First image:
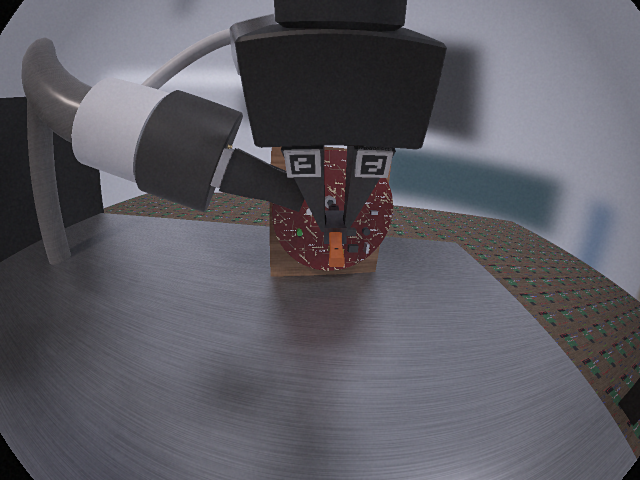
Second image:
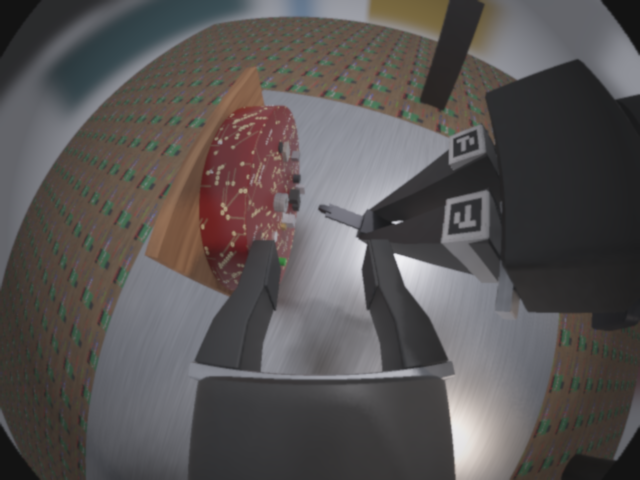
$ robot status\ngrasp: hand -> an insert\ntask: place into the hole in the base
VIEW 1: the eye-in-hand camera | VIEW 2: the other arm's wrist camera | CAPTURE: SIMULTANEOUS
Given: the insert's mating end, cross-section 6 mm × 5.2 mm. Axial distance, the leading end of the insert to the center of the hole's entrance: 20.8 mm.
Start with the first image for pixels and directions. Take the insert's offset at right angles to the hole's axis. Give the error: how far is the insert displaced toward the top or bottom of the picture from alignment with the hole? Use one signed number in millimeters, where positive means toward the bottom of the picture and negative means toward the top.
-2.8 mm
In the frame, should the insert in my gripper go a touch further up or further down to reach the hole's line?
down
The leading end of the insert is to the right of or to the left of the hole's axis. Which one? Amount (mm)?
left, 2.2 mm
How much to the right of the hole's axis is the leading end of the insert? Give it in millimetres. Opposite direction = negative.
-2.2
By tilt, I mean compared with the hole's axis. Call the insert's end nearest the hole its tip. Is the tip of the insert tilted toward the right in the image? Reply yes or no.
yes
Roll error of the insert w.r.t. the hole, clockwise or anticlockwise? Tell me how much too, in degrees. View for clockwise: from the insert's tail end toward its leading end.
Can't tell exactly from this view: probably between 23° clockwise and 16° anticlockwise. I'd look again from closer, or from another side.
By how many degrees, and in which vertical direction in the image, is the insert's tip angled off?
7° up
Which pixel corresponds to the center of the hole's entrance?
(330, 202)
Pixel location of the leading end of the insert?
(333, 205)
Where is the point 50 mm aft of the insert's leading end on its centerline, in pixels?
(334, 230)
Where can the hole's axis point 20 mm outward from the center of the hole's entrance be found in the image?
(335, 207)
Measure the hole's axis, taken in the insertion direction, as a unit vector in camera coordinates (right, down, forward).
[-0.22, -0.34, 0.91]
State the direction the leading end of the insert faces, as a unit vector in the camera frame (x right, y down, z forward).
[0.00, -0.47, 0.88]
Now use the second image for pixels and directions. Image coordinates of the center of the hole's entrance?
(286, 203)
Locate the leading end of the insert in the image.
(318, 207)
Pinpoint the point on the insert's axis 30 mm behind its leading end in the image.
(364, 224)
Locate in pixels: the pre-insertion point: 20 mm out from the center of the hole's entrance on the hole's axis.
(317, 205)
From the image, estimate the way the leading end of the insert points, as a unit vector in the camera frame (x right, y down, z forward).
[-0.94, -0.35, 0.00]
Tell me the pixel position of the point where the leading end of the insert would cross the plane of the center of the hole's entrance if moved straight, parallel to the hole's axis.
(284, 204)
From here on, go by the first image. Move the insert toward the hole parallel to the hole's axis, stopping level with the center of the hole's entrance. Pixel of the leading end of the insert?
(328, 200)
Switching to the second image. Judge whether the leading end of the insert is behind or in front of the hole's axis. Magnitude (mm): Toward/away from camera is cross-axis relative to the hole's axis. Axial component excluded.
in front, 3.4 mm
